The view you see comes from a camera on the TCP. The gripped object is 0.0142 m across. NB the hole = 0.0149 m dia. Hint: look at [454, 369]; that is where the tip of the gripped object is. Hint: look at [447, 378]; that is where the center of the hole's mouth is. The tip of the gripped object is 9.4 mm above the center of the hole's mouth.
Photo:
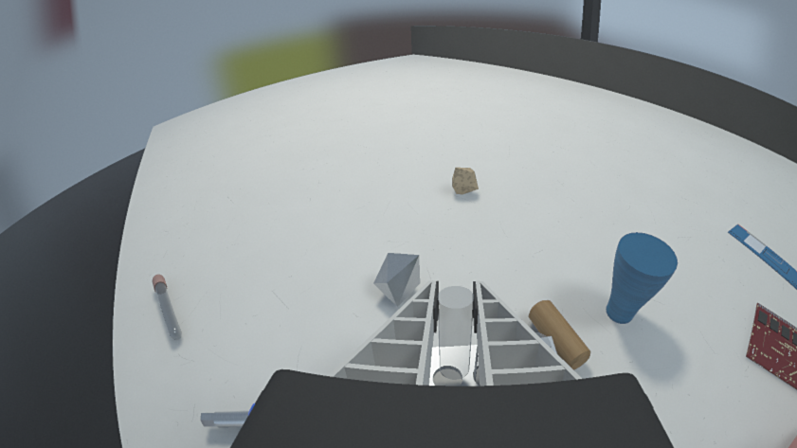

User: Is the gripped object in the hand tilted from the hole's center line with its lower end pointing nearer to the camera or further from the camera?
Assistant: nearer
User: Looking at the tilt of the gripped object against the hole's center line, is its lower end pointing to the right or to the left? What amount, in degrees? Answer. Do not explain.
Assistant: left, 1°
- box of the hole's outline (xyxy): [432, 365, 462, 391]
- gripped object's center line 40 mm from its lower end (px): [455, 307]
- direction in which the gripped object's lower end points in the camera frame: [0.00, 0.92, 0.39]
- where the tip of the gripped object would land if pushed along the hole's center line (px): [454, 377]
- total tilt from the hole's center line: 10°
